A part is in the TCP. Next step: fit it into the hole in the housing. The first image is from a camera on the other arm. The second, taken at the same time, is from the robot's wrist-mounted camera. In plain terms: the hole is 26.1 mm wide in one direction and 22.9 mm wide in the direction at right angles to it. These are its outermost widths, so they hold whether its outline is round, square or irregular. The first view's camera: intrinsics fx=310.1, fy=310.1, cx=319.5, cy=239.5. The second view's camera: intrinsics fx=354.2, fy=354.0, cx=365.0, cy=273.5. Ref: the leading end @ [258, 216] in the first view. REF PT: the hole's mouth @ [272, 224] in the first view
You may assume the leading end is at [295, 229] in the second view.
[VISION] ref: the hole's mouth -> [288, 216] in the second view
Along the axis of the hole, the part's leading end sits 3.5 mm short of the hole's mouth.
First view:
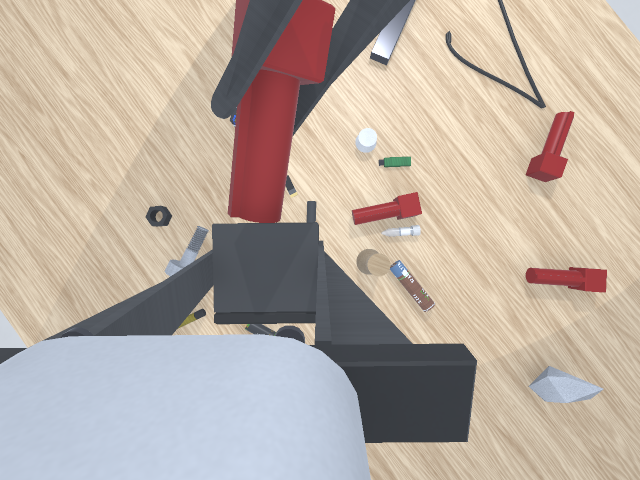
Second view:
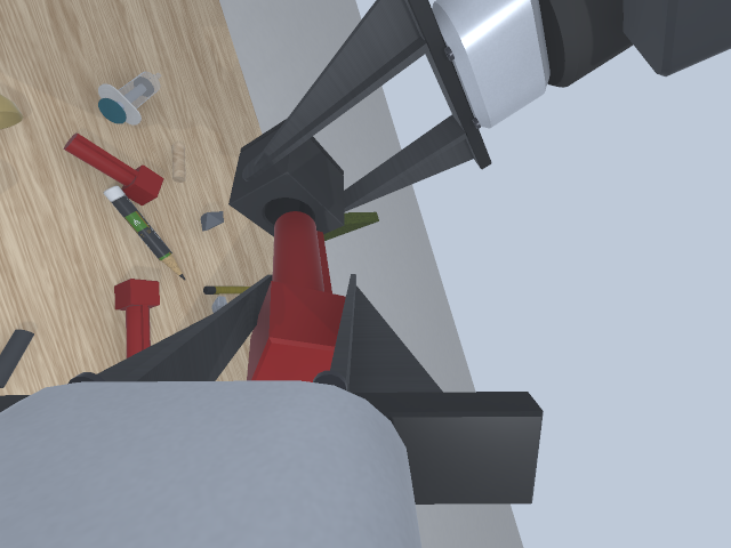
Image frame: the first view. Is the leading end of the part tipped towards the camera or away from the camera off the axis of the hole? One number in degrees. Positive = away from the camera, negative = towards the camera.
+18
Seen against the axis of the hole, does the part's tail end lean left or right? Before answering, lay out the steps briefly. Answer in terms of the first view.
Leading end at [258, 216]
50 mm back along its center line: [272, 97]
If it were straight, that would be at [256, 104]
The difference has a component of 16.4 px right
At about 2.39 px/mm, that's 16.4 / 2.39 = 6.9 mm
Its tail end leans asin(6.9 / 50) = 8° that way, so its leading end points left
Final answer: Right
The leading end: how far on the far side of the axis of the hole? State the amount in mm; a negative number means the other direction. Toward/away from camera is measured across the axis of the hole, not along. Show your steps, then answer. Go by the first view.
The first view: leading end at [258, 216], hole at [272, 224]
The second view: leading end at [295, 229], hole at [288, 216]
Let g be the gap along the axis, d the offset away from the first view's camera, and s the offset to the right in the first view
s ≈ -6.0 mm
In the first view it looks 3.5 mm out along the axis: 1.0 g - 0.03 d = 3.5
In the second view it looks 3.8 mm across the axis (right is positive): -0.56 d - 0.83 s = 3.8
Solving: g = 3.6 mm, d = 2.1 mm
Final answer: +2.1
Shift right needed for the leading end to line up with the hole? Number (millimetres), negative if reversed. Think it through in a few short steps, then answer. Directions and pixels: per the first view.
Leading end at [258, 216], hole at [272, 224]
Gap along the axis ≈ 3.5 mm
Pushed straight in, it lands at [258, 224]
Its miss has a component of 13.5 px left
Scale that way ≈ 2.25 px/mm
Offset = 13.5 / 2.25 = 6.0 mm
Final answer: +6.0
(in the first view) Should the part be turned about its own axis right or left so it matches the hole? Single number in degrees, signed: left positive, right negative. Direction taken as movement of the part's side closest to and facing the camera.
+32
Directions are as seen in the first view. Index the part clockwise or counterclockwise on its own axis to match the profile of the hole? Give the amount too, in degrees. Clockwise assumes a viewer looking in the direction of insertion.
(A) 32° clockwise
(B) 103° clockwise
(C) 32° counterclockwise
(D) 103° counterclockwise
A
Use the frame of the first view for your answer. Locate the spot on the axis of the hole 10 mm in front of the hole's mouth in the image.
[271, 201]
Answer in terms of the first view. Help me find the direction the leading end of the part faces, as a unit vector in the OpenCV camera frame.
[-0.18, 0.94, 0.30]
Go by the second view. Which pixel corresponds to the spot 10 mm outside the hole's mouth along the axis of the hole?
[287, 232]
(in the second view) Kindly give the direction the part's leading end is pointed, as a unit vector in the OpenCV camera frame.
[-0.17, -0.63, 0.75]
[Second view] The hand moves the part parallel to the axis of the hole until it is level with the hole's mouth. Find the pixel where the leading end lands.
[296, 223]
